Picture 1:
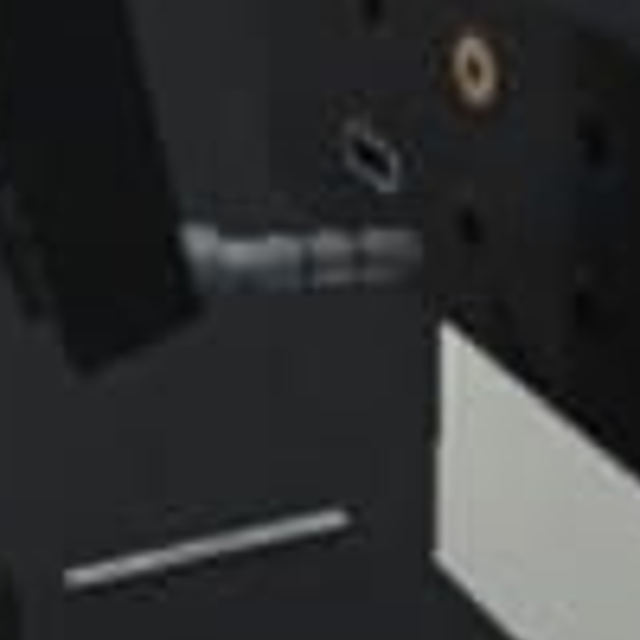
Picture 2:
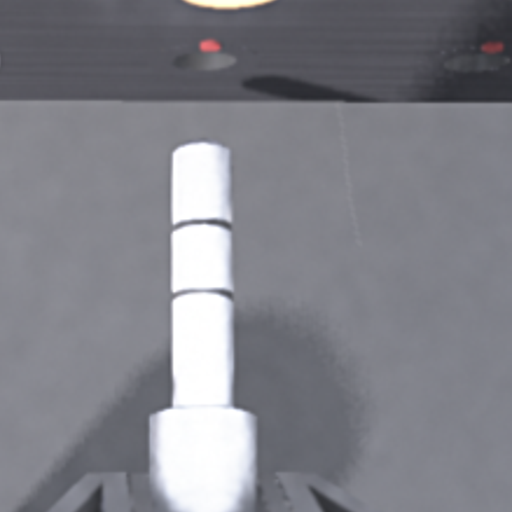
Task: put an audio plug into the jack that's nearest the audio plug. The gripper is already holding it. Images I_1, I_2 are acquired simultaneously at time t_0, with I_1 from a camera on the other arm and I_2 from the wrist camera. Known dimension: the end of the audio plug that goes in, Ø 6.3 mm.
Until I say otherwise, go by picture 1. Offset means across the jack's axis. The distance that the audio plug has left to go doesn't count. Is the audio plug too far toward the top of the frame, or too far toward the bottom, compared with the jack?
Too far toward the bottom
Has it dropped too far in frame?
Yes
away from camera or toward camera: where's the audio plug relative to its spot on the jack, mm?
away from camera, 1 mm
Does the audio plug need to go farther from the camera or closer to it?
Closer to the camera, by 1 mm.
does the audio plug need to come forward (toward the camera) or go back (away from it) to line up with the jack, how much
forward, 1 mm
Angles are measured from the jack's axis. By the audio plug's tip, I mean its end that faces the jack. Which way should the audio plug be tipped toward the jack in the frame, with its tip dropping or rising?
rising
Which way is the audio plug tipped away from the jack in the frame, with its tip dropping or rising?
dropping
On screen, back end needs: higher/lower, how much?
Lower, 7°
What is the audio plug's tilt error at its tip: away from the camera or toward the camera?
The tip is off by 3° away from the camera.
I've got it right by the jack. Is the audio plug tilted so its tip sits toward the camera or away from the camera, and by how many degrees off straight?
Tip away from the camera, 3°
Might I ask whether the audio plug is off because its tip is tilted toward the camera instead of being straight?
No
